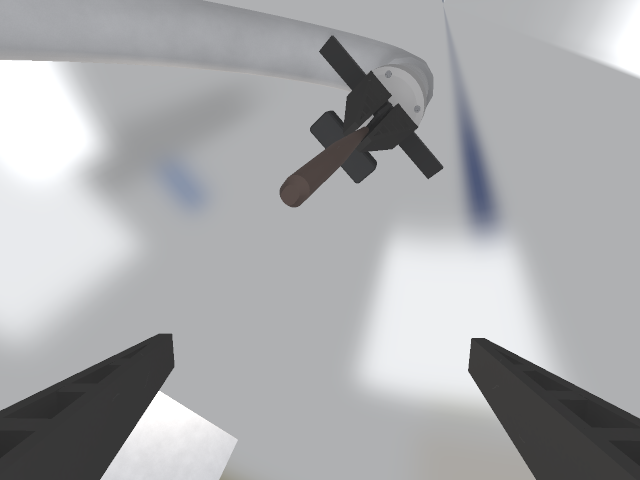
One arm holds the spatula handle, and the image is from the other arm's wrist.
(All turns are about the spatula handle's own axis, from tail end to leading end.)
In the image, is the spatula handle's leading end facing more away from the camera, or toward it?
toward

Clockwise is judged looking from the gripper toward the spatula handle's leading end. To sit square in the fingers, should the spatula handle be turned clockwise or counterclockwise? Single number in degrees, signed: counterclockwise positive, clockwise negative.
7

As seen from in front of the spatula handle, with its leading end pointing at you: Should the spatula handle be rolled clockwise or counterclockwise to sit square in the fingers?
clockwise

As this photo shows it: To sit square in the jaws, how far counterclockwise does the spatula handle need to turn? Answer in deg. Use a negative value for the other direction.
-7

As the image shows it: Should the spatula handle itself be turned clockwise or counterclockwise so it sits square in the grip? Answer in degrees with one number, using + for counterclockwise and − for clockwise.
-7
